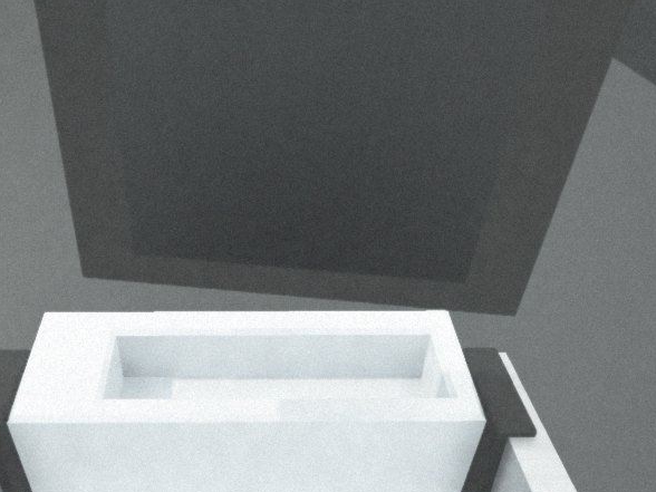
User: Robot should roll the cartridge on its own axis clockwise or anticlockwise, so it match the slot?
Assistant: anticlockwise
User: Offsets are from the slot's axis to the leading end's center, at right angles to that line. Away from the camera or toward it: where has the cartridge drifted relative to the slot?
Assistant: Toward it
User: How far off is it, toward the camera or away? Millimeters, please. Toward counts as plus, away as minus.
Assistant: +7.6 mm
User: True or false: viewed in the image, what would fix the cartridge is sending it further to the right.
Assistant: False
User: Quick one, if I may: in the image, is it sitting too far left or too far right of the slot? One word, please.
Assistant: right
